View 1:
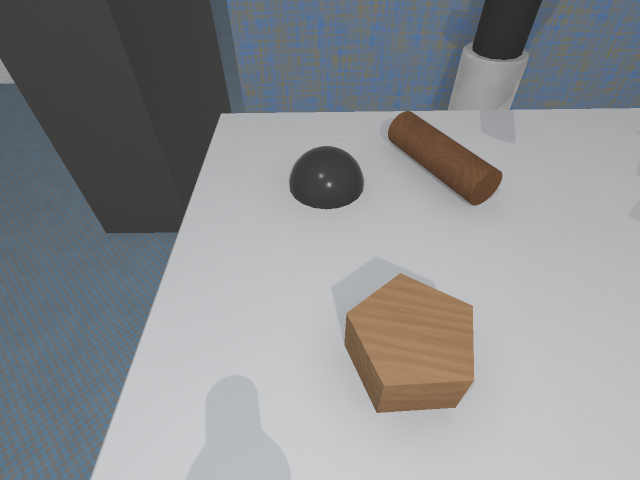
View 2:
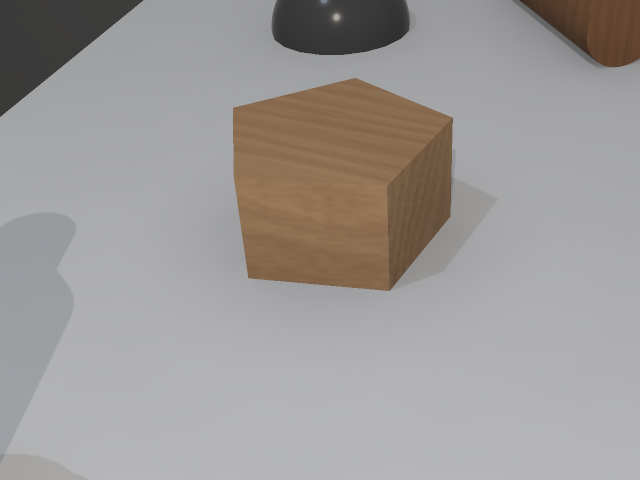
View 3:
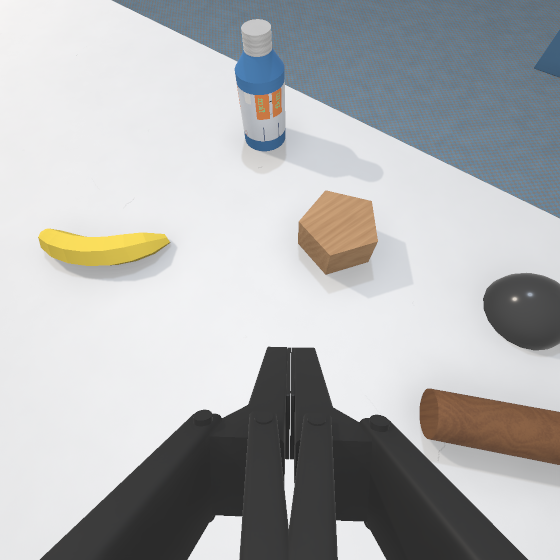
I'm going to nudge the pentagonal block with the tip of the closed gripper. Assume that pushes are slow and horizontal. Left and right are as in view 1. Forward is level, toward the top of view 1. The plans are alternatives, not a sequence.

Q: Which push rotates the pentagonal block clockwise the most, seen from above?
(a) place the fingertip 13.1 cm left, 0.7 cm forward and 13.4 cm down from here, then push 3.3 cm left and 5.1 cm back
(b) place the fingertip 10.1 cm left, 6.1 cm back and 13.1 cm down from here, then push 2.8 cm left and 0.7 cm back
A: (b)

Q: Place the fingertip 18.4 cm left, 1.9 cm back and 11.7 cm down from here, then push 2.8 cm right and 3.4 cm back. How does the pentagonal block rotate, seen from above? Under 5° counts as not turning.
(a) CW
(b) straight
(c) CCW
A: b

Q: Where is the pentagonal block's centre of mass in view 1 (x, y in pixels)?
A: (409, 344)

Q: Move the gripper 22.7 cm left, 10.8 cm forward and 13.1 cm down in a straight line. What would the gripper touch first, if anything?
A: The dome

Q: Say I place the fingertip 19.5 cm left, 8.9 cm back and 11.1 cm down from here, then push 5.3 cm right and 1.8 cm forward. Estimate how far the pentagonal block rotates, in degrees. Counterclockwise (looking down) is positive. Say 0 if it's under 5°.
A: 27

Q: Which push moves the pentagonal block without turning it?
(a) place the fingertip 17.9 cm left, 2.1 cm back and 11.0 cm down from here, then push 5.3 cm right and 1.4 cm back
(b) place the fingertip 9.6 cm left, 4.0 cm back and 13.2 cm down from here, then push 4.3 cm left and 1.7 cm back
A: (b)
